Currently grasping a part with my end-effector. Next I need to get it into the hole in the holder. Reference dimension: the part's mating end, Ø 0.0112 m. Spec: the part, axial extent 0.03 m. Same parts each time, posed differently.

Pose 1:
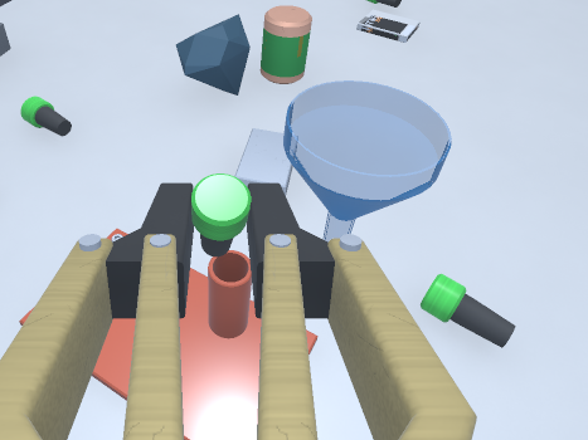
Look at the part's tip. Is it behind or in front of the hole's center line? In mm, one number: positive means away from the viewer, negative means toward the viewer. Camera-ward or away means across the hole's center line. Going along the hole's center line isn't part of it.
0.2

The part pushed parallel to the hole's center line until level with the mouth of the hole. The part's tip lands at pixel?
[215, 266]

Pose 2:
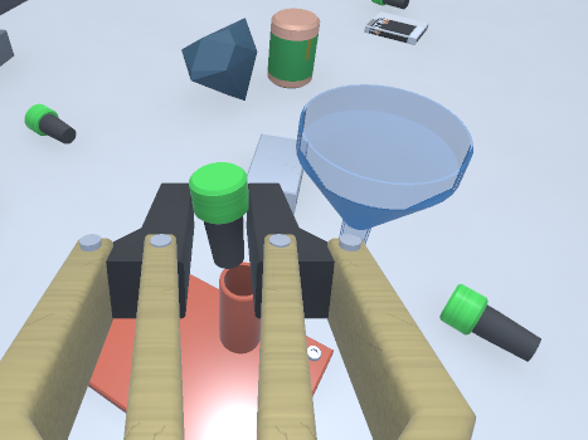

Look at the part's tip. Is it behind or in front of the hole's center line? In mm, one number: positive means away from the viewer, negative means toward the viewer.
-0.4

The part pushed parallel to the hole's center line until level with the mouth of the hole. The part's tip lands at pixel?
[228, 280]

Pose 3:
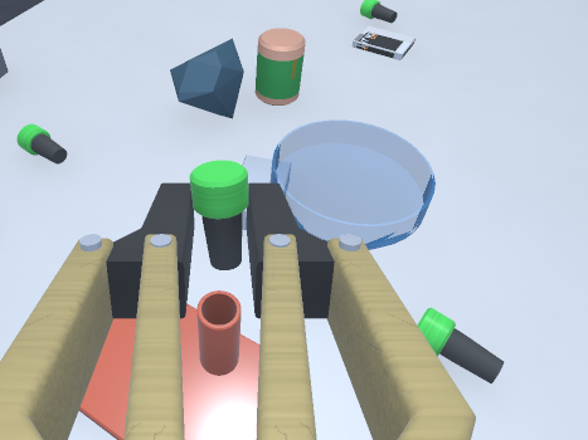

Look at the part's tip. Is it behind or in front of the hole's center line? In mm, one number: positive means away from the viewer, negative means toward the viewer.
-0.4

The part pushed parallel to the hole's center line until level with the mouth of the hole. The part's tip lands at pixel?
[225, 310]
